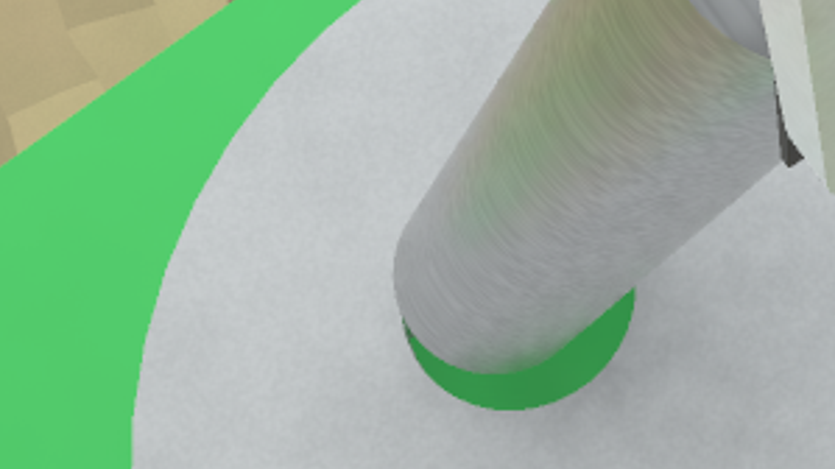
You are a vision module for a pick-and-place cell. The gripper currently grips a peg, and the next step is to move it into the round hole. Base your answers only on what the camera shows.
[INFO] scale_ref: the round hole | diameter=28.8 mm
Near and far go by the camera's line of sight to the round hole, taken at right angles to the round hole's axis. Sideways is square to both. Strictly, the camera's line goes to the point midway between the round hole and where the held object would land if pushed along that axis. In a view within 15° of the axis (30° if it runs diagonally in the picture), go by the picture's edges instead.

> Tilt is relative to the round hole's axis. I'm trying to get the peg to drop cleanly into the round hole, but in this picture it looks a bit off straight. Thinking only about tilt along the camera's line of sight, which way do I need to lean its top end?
Away from the camera
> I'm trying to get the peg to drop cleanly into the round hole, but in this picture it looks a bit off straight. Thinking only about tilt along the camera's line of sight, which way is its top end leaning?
Toward the camera
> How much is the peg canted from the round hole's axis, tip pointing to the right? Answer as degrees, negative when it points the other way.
-15
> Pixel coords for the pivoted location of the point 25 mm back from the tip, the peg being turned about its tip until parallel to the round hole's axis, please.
(460, 209)
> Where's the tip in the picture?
(495, 272)
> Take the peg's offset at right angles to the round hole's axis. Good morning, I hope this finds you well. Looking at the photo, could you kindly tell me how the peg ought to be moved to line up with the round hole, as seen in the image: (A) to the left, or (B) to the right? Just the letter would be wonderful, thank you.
B
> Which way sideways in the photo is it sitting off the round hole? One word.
left
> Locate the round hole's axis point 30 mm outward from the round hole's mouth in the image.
(479, 219)
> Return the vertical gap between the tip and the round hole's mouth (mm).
6
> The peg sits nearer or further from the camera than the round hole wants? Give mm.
Further, 2 mm.
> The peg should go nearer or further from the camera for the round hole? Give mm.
Nearer, 2 mm.
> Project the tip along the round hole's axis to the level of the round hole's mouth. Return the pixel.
(502, 285)
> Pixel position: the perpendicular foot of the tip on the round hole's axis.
(511, 280)
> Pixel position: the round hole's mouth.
(518, 293)
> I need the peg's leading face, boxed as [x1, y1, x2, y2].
[393, 174, 594, 374]
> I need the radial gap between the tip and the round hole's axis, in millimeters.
2
